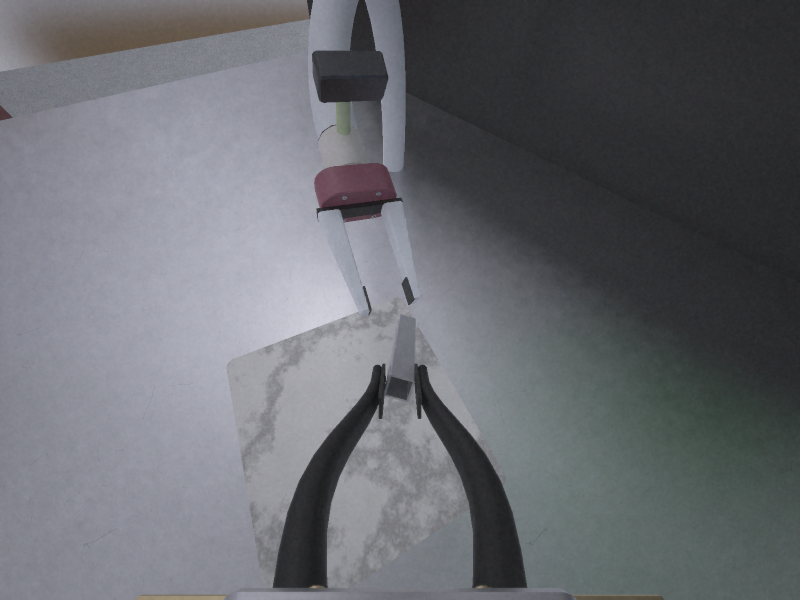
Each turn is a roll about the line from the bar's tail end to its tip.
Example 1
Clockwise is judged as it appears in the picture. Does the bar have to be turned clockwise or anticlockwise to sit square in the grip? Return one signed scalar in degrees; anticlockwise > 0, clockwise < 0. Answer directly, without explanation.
15
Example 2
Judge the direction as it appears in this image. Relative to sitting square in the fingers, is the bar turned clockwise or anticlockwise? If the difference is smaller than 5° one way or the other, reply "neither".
clockwise
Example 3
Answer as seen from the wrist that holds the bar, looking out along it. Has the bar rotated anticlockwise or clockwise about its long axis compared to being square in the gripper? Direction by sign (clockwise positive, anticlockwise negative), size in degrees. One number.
15
